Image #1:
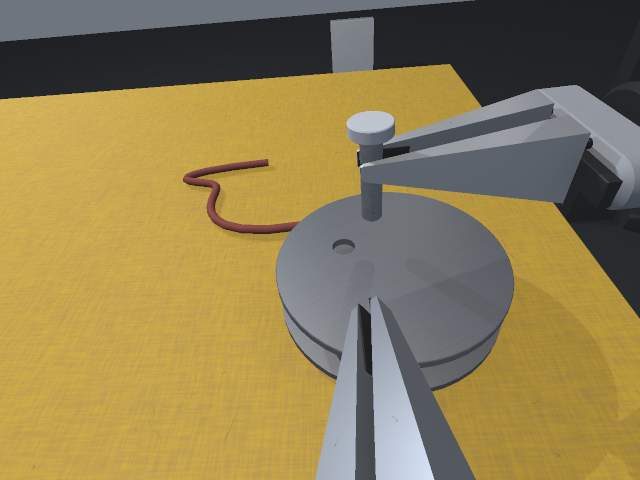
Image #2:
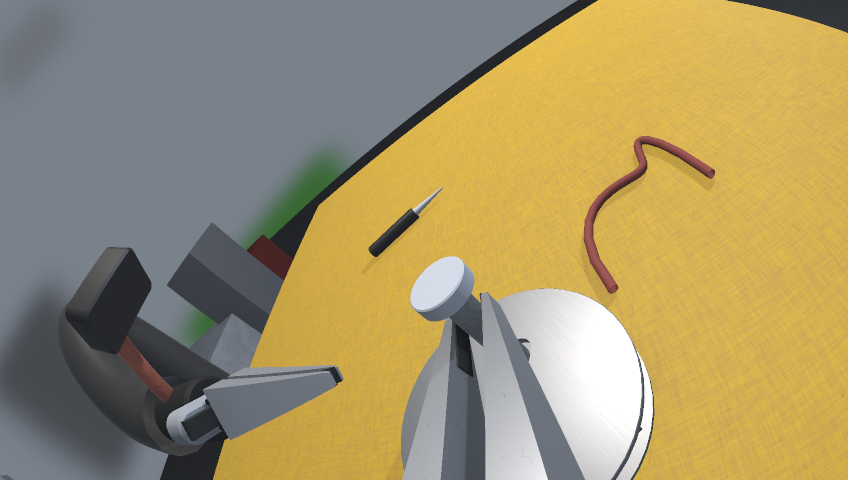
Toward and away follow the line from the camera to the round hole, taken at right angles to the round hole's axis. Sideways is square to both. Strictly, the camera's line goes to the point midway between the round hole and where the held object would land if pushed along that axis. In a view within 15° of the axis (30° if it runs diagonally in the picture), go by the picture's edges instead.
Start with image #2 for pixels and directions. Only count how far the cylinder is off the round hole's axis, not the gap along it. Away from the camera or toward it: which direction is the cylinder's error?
Toward the camera.
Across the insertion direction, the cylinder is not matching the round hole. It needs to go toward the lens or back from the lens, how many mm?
Back from the lens, 17 mm.
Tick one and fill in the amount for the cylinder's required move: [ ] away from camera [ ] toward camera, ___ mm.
Away from camera, 17 mm
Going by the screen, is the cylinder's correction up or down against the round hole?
The correction is up on the screen.
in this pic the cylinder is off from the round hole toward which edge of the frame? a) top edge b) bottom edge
b
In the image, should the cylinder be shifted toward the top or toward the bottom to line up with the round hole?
Toward the top
